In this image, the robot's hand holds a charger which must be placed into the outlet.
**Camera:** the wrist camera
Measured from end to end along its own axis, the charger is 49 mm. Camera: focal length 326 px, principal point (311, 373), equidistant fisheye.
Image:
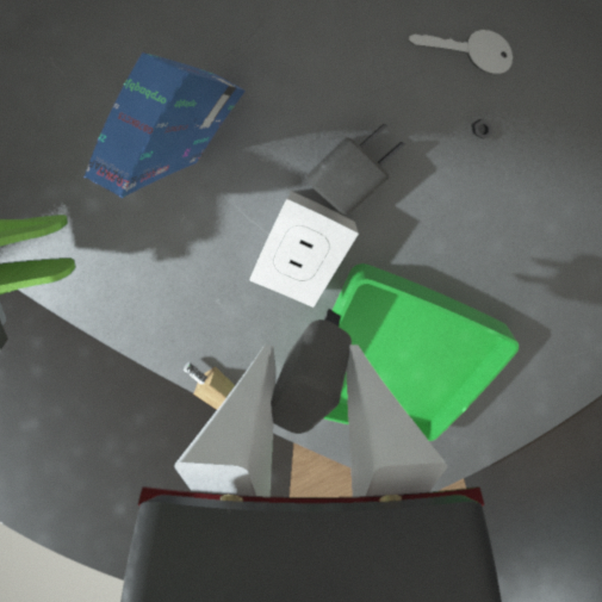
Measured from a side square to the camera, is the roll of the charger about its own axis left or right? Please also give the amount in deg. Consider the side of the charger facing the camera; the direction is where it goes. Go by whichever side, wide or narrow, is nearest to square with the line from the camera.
right, 16.3 degrees
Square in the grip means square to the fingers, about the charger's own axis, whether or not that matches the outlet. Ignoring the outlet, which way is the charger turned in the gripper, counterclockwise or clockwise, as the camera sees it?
It's turned clockwise in the gripper.
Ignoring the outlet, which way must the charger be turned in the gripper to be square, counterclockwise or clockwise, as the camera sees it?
It must be turned counterclockwise in the gripper.
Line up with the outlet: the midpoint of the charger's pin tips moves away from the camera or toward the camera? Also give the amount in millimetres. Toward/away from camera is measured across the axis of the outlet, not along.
toward, 11.4 mm
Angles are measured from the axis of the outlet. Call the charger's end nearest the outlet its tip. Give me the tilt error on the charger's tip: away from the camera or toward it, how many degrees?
Toward the camera, 1.8°
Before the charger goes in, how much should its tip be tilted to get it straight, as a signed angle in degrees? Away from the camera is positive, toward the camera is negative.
+1.8°
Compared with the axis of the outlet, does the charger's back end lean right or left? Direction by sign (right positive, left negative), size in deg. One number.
-10.5
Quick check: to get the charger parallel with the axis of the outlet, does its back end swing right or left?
right
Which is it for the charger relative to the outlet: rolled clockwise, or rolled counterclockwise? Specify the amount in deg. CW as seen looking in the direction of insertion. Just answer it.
clockwise, 2.6 degrees
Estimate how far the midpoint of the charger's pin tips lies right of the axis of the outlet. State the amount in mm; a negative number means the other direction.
14.2
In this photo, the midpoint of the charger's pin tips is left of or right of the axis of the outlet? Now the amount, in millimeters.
right, 14.2 mm
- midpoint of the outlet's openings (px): (301, 254)
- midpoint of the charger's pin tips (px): (326, 322)
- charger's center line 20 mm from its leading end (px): (317, 352)
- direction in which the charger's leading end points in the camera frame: [0.22, -0.69, 0.69]
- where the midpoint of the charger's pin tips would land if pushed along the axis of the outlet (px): (326, 275)
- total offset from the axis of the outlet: 18.2 mm
